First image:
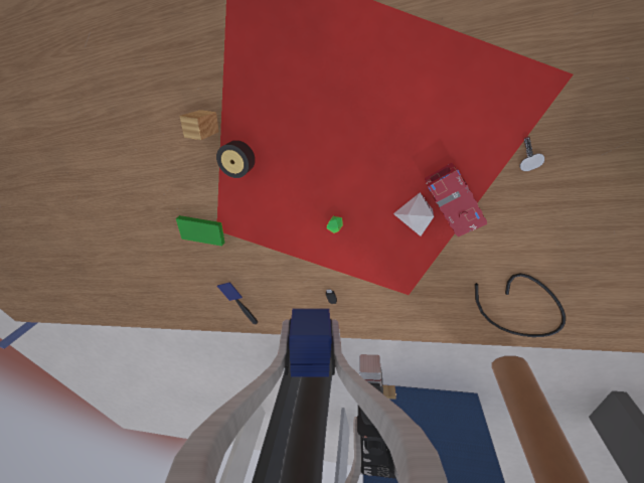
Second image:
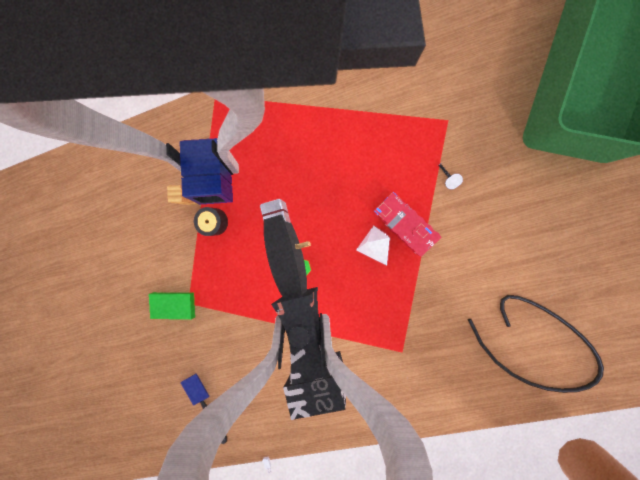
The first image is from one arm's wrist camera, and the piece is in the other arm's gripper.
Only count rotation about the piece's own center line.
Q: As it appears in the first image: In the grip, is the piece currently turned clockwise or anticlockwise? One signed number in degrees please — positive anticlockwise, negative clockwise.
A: -11
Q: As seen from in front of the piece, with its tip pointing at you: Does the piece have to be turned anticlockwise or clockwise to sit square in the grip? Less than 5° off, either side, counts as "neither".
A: Anticlockwise
